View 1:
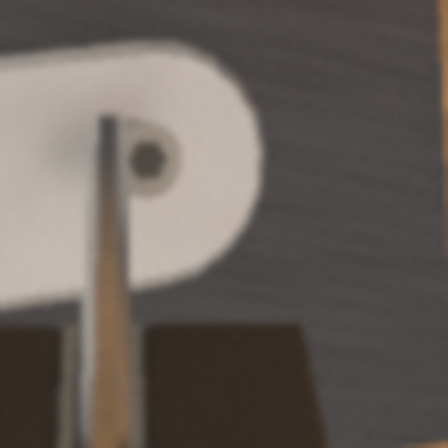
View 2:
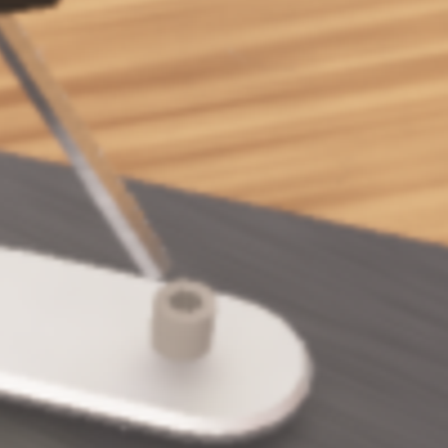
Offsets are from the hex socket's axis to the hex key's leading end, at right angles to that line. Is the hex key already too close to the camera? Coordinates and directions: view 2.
No
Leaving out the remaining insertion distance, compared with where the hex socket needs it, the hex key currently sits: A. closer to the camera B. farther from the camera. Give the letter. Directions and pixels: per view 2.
B
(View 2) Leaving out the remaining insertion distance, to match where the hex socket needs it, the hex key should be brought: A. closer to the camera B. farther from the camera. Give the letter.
A
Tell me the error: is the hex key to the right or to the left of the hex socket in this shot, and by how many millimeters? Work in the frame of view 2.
To the left, 2.8 millimeters
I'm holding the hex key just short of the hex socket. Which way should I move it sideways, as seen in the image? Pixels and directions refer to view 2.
Right.
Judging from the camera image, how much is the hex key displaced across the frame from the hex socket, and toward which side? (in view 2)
2.8 mm toward the left
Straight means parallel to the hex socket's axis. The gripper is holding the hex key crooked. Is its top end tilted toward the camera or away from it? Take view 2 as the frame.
toward
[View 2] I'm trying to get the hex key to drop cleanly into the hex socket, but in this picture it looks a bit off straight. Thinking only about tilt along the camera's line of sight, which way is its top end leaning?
Toward the camera
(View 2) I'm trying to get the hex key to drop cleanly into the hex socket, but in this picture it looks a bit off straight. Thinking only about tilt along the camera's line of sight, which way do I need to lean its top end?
Away from the camera
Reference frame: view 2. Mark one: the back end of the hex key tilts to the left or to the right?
left
